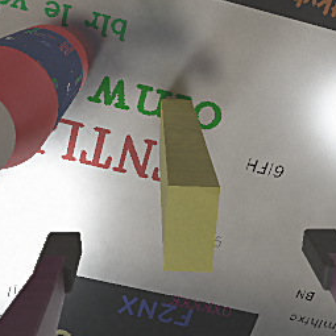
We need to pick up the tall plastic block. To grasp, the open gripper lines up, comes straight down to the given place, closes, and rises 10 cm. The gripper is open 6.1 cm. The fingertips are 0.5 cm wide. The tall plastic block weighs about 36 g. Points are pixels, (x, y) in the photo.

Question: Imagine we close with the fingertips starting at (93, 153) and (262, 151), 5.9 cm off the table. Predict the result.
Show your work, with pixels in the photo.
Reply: Way in: clear.
The fingers overlap it by 2.8 cm from their tips.
Width at the pads: 1.5 cm
Once gripped, the pads press on it head-on.
Weight: about 36 g
Center of mass: (180, 165), 1.4 cm horizontally from the middle of where it's gripped
The pads can hold that.
Answer: It's held firmly, and lifts cleanly.
